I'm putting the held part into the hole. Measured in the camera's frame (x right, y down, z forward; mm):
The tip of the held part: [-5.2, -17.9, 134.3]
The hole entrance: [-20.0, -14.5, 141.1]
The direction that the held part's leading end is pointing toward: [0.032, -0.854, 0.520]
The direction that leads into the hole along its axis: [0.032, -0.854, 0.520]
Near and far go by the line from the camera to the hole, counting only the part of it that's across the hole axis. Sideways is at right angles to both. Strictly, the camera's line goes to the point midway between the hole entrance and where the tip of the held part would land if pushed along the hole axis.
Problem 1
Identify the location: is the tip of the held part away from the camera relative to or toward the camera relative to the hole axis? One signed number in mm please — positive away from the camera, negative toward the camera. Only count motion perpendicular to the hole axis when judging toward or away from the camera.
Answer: -9.6
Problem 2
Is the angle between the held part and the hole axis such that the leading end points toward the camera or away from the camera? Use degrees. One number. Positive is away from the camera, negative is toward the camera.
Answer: 0.0
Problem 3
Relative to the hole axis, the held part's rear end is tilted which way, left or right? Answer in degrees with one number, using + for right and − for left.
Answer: 0.0
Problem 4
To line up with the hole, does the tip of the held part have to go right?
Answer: no
